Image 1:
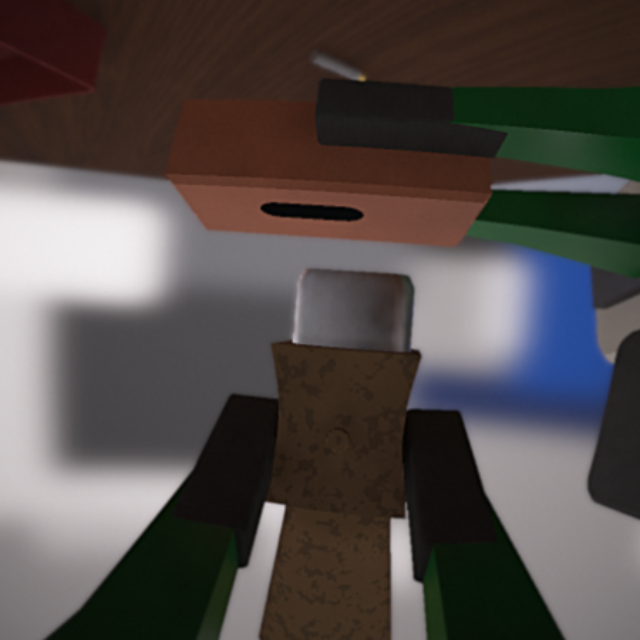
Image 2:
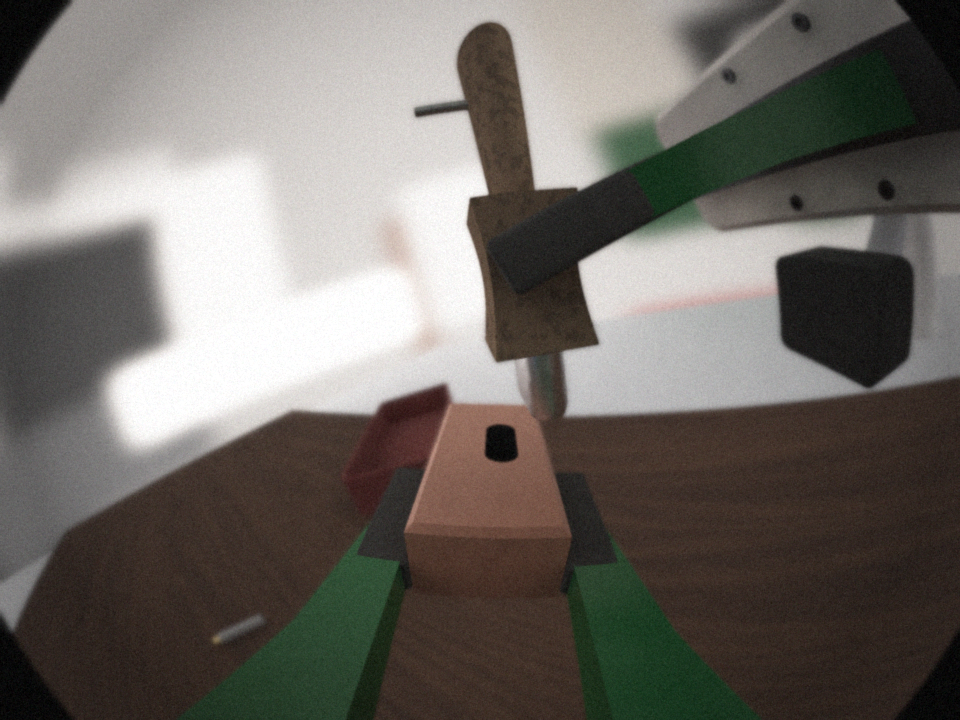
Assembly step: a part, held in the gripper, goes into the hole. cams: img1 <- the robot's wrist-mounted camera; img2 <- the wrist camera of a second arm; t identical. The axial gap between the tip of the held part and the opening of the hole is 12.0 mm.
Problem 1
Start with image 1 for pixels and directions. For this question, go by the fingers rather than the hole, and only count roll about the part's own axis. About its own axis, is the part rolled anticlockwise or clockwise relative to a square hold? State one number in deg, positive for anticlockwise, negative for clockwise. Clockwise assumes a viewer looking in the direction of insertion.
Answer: +6
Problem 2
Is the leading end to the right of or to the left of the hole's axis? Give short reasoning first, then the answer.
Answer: Leading end at (356, 272), hole at (311, 212)
Gap along the axis ≈ 12.0 mm
Pushed straight in, it lands at (361, 199)
Its miss has a component of 48.9 px to the right
Scale that way ≈ 6.09 px/mm
Offset = 48.9 / 6.09 = 8.0 mm
Answer: Right
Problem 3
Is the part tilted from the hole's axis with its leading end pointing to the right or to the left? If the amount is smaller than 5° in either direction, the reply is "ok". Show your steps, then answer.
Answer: Leading end at (356, 272)
50 mm back along its center line: (331, 579)
If it were straight, that would be at (329, 603)
The difference has a component of 2.1 px to the right
At about 6.6 px/mm, that's 2.1 / 6.6 = 0.3 mm
Its rear end leans asin(0.3 / 50) = 0° that way
Answer: ok
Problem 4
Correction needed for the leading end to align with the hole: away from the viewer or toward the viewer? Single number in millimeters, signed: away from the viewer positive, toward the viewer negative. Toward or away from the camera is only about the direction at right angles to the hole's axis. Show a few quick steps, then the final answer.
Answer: Image 1: leading end at (356, 272), hole at (311, 212)
Image 2: leading end at (541, 403), hole at (501, 441)
Let g be the gap along the axis, d the offset away from image 1's camera, and s the offset to the right in image 1
s ≈ 8.0 mm
In image 1 it looks 8.2 mm out along the axis: 0.93 g + 0.38 d - 0.02 s = 8.2
In image 2 it looks 7.0 mm across the axis (right is positive): -1.0 d - 0.02 s = 7.0
Solving: g = 11.9 mm, d = -7.2 mm
Answer: +7.2
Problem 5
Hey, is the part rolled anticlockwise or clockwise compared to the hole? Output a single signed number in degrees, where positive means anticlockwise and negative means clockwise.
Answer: +6
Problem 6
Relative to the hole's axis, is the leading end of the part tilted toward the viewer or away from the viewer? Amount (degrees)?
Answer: Toward, 10°
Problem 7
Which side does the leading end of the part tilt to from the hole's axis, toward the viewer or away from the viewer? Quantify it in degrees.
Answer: Toward, 10°
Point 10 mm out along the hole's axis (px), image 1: (305, 268)
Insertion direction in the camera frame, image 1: [0.08, -0.94, 0.33]
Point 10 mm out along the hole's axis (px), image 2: (502, 397)
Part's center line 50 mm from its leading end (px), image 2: (497, 124)
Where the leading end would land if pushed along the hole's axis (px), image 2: (536, 461)
